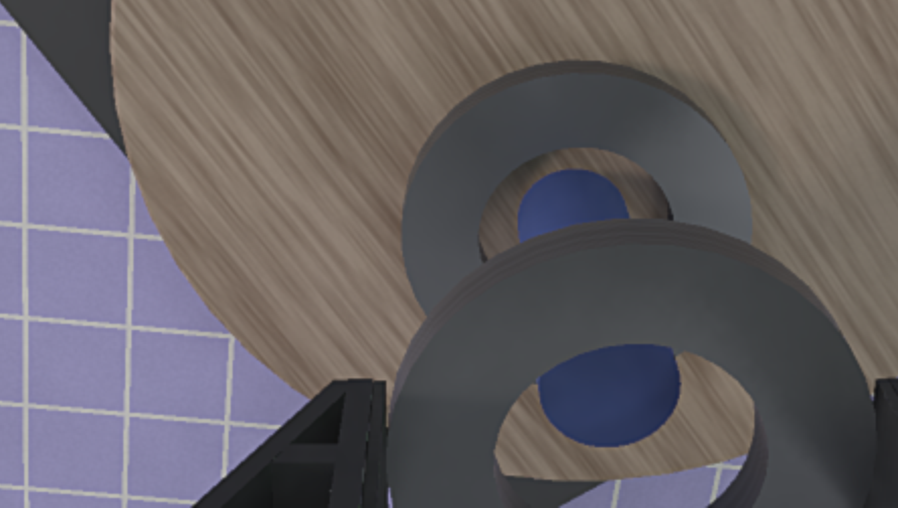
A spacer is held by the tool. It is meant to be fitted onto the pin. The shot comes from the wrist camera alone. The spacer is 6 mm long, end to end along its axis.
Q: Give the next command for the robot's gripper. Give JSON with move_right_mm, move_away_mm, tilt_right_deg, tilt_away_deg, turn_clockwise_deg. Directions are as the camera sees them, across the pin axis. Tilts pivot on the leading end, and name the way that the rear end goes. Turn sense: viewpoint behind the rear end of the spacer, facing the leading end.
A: {"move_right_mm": -0.4, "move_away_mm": 1.0, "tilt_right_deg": 0, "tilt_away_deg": 0, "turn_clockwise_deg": 0}
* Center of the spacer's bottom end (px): [622, 427]
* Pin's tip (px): [609, 387]
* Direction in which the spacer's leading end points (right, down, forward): [0.00, -0.31, 0.95]
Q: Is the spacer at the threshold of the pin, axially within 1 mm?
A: No
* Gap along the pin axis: 9 mm
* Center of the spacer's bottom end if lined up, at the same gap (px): [620, 436]
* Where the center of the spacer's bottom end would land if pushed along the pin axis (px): [611, 379]
